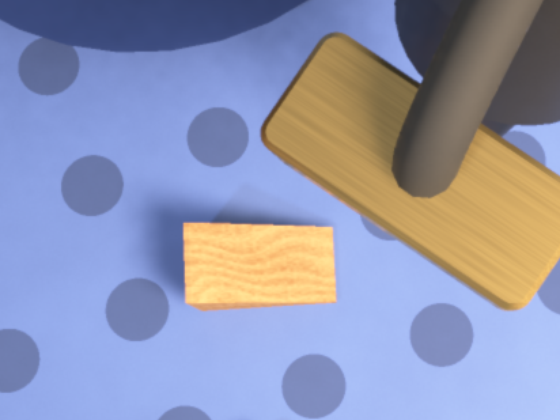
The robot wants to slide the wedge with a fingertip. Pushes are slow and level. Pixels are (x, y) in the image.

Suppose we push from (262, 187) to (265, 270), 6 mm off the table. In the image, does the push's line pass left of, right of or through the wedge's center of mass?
Right of it

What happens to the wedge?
It slides, and turns clockwise by about 40° (seen from above).
